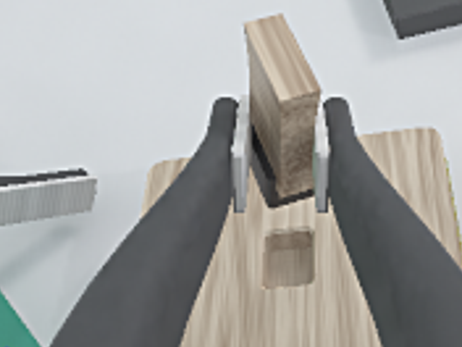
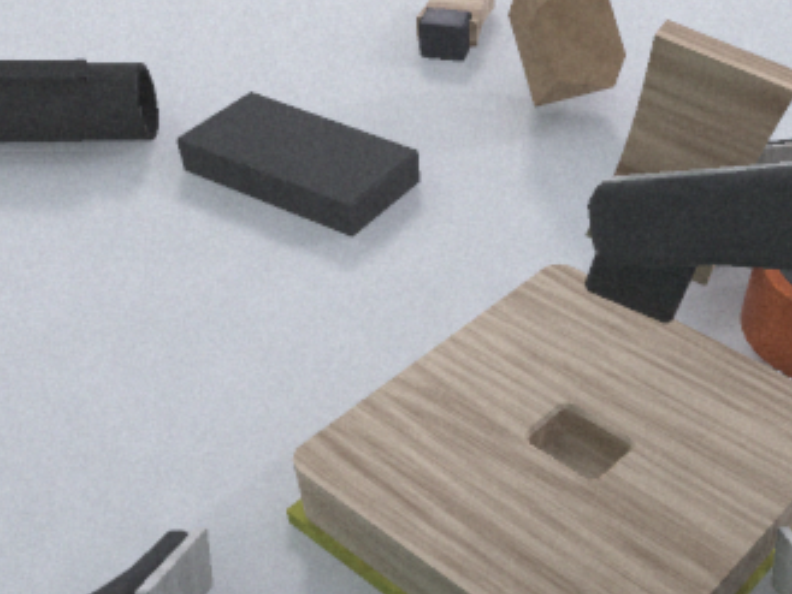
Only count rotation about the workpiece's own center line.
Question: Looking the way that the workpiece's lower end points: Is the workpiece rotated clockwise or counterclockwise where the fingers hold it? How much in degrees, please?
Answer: 20° counterclockwise
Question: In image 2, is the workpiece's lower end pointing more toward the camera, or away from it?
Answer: Away
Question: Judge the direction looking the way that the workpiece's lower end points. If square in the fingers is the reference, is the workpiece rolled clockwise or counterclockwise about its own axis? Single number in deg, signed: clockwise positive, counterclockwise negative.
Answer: -20
